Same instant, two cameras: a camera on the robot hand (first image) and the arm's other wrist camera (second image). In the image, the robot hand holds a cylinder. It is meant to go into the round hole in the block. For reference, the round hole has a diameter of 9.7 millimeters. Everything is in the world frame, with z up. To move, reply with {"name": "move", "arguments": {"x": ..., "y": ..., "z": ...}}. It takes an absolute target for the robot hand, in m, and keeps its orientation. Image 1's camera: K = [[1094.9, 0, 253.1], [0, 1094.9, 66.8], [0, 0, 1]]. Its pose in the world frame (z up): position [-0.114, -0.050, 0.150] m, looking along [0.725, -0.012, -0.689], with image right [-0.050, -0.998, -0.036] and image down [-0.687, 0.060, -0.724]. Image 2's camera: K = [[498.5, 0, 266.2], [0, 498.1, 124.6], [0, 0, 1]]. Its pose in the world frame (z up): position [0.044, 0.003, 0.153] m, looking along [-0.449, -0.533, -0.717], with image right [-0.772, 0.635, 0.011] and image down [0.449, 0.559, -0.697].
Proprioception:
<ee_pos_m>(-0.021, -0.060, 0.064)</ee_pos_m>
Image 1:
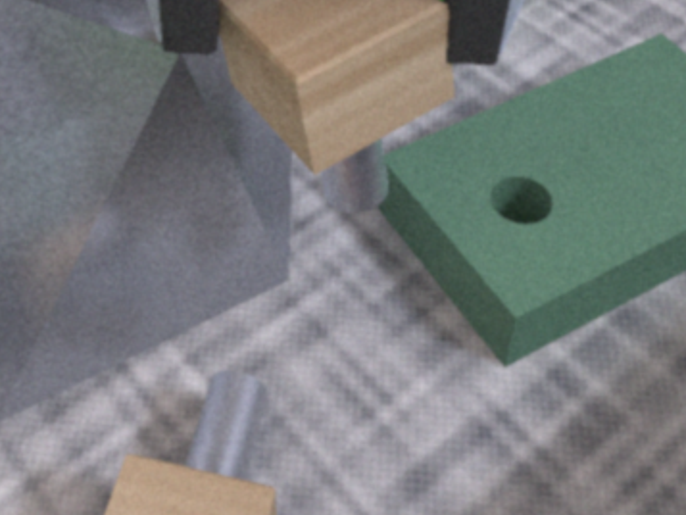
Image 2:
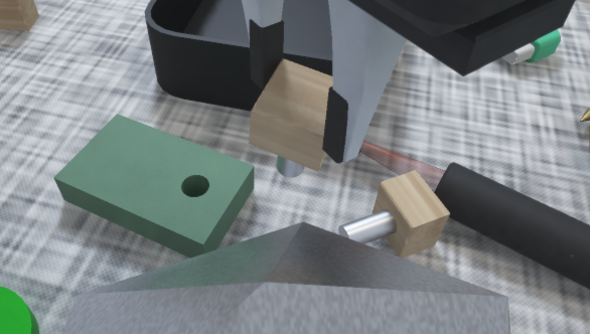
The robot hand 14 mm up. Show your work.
Now at (-0.021, -0.060, 0.064)
Move by (0.000, 0.000, 0.014)
x: -0.021 + 0.000 = -0.021
y: -0.060 + 0.000 = -0.060
z: 0.064 + 0.014 = 0.078
=> {"name": "move", "arguments": {"x": -0.021, "y": -0.060, "z": 0.078}}
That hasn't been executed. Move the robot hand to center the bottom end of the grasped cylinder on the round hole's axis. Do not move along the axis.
{"name": "move", "arguments": {"x": -0.004, "y": -0.089, "z": 0.064}}
